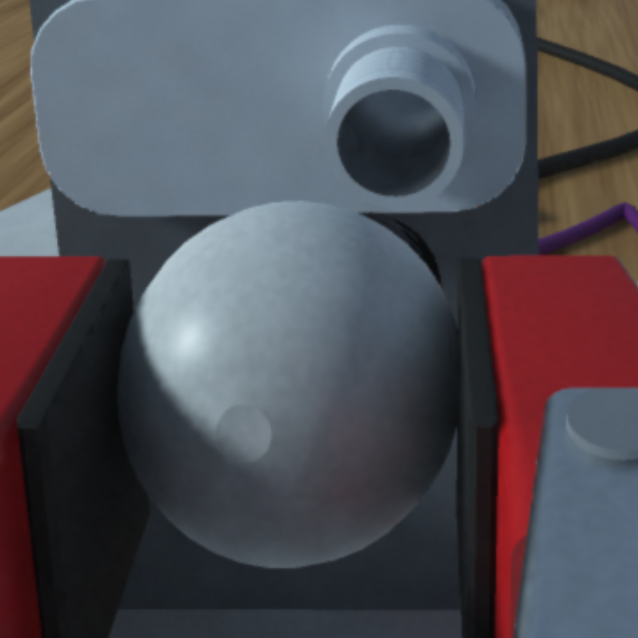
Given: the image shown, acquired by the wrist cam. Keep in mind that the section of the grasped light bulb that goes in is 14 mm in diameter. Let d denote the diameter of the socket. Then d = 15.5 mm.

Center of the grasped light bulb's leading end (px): [370, 283]
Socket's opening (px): [393, 143]
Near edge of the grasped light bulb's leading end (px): [384, 213]
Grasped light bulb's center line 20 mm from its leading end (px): [322, 340]
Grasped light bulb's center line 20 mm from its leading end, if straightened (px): [349, 414]
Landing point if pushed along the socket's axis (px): [396, 116]
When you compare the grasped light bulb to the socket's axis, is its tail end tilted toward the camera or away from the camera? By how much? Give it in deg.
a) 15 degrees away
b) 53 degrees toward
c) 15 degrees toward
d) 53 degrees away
c
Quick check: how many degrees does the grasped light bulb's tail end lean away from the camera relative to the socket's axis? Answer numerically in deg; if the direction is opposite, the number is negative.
-15
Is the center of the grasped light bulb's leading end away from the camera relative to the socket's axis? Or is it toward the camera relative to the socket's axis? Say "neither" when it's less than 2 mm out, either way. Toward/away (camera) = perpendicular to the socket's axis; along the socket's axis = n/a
Toward
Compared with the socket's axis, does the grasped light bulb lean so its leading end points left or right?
Right
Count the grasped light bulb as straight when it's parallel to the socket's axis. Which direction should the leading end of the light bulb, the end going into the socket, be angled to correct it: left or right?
left
